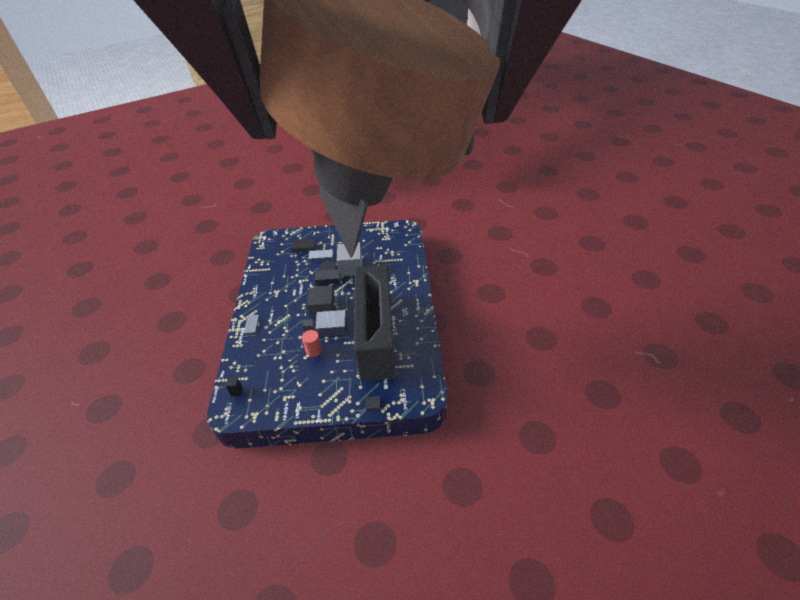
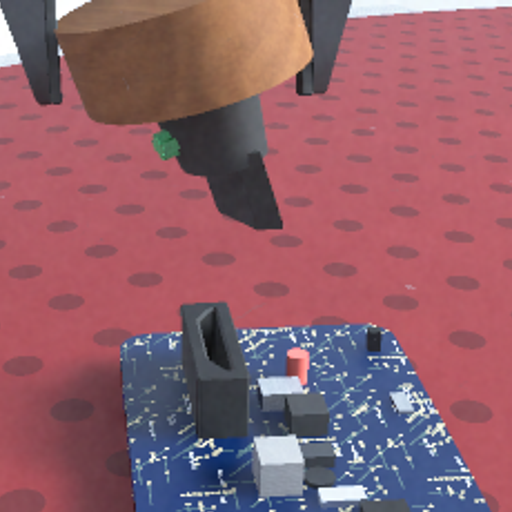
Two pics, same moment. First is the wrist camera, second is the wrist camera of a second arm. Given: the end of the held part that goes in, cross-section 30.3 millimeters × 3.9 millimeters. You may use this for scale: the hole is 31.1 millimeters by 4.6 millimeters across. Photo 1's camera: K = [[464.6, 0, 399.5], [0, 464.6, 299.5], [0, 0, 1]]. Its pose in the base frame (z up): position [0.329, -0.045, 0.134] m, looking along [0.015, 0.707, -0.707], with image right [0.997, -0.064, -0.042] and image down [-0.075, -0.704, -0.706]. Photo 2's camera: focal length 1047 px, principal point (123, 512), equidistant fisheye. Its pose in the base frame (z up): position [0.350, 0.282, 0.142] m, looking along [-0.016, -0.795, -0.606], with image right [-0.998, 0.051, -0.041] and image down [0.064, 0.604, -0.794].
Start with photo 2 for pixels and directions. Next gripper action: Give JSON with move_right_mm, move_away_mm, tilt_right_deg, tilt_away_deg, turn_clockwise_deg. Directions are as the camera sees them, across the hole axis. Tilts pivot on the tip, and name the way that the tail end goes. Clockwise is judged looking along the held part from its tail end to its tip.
{"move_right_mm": -6.9, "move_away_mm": 1.0, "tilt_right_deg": 18, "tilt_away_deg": 1, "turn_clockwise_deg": 20}
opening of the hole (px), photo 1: (372, 303)
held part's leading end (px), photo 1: (340, 223)
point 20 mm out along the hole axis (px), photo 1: (366, 256)
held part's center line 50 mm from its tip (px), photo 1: (380, 36)
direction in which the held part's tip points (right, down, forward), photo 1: [-0.26, 0.68, 0.68]
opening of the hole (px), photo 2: (213, 337)
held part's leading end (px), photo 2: (244, 217)
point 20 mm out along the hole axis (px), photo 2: (213, 260)
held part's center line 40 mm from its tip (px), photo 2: (186, 51)
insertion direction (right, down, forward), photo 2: [0.04, 0.79, 0.61]
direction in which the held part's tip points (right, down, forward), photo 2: [0.34, 0.75, 0.57]
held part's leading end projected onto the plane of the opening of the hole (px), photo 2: (242, 339)
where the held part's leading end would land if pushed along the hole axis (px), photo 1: (352, 300)
